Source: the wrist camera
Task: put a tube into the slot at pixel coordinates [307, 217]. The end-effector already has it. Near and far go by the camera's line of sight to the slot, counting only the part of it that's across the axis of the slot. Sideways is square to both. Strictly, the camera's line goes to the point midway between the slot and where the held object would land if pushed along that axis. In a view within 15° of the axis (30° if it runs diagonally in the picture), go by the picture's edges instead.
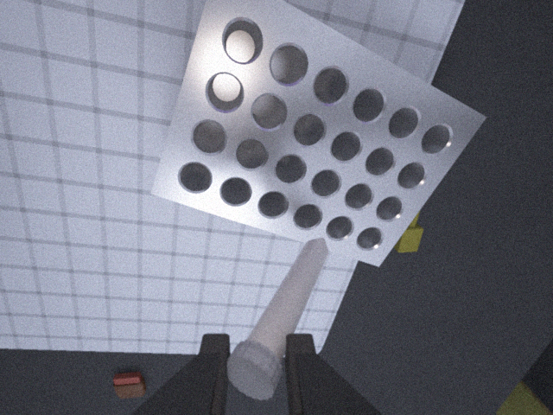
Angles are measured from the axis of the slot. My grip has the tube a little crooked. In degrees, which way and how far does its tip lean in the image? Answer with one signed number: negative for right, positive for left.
-26°

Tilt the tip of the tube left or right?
Left

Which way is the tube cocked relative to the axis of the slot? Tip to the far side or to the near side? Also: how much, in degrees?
far side, 17°

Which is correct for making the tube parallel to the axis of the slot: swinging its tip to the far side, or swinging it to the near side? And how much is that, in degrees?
near side, 17°

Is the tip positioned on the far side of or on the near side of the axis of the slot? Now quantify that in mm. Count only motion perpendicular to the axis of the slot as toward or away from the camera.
far side, 12 mm

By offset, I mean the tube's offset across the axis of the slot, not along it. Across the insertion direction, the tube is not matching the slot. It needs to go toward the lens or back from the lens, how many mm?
Toward the lens, 12 mm.

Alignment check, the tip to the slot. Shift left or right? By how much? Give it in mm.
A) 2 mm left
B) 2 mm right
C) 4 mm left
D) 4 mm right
A

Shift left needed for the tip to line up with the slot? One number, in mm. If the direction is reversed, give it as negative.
2
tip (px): (321, 239)
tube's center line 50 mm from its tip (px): (298, 285)
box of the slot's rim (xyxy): [294, 205, 320, 229]
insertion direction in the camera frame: [-0.11, -0.44, 0.89]
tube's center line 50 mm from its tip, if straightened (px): (349, 293)
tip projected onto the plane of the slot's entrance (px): (316, 229)
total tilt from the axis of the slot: 31°
